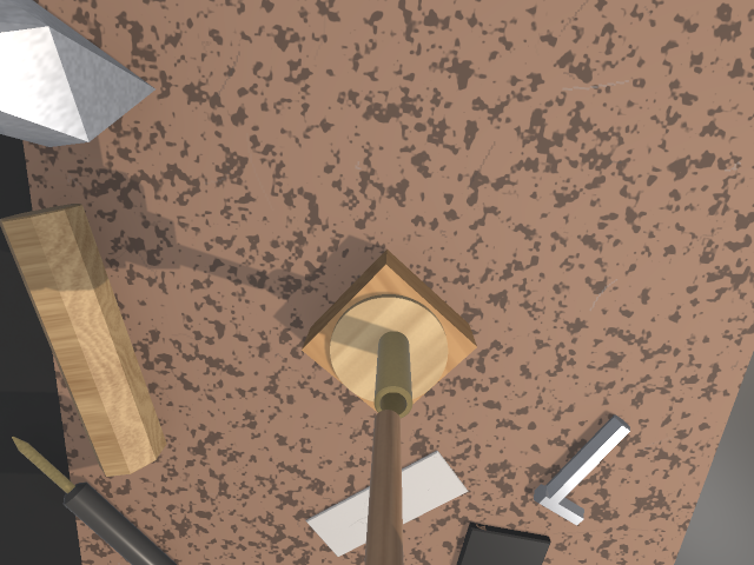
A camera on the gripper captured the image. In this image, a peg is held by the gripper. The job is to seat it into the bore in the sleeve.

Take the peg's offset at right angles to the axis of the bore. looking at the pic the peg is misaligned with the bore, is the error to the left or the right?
to the left
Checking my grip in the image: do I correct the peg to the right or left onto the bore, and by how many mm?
Right, 1 mm
